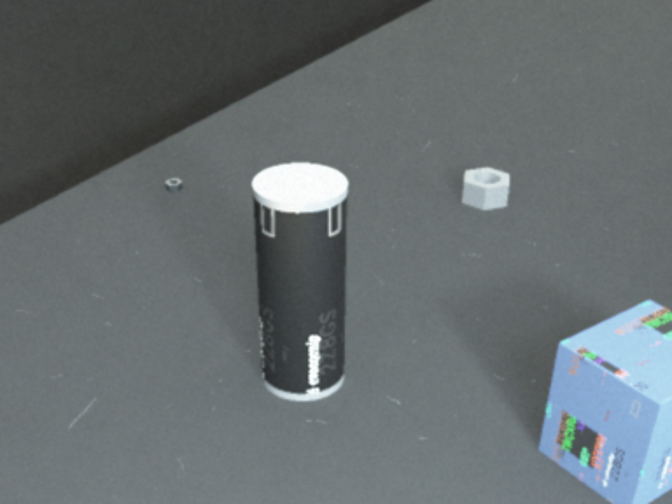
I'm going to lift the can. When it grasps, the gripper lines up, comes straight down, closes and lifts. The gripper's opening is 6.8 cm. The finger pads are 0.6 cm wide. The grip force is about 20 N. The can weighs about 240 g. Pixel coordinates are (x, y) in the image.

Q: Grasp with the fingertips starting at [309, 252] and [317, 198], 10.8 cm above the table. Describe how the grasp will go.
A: It's held firmly, and lifts cleanly.
